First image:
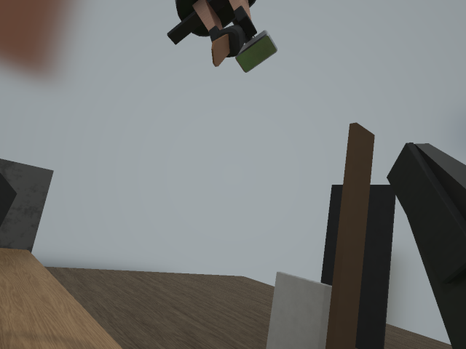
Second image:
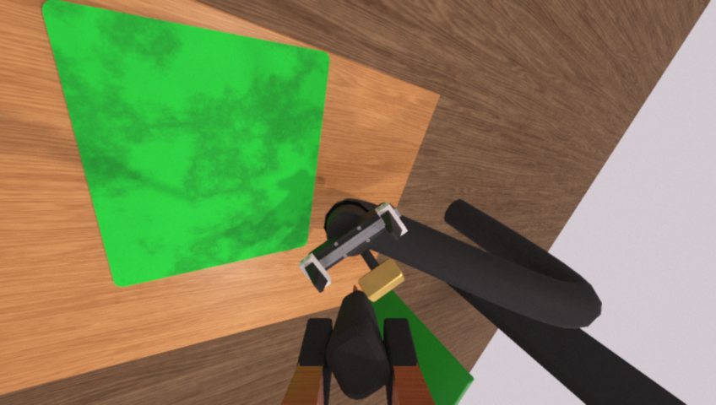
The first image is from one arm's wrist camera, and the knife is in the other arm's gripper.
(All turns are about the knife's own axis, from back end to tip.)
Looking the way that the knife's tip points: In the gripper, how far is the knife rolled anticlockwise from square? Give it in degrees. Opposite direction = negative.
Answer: +30
